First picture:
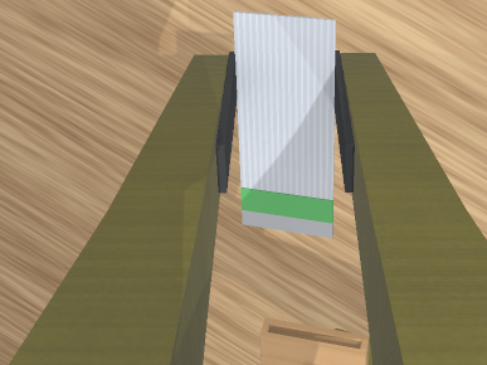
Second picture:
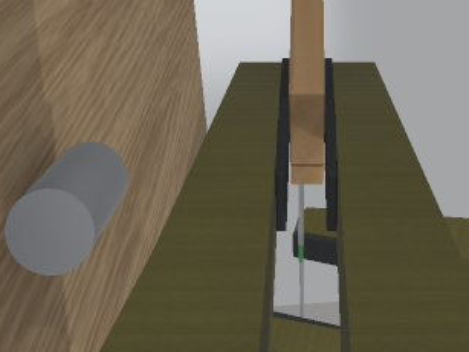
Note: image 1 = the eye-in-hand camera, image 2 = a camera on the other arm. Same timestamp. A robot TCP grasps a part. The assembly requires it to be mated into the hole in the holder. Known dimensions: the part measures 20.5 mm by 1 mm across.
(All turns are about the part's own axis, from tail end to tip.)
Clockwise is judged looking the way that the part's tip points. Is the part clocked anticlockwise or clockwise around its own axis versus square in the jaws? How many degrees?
13° clockwise
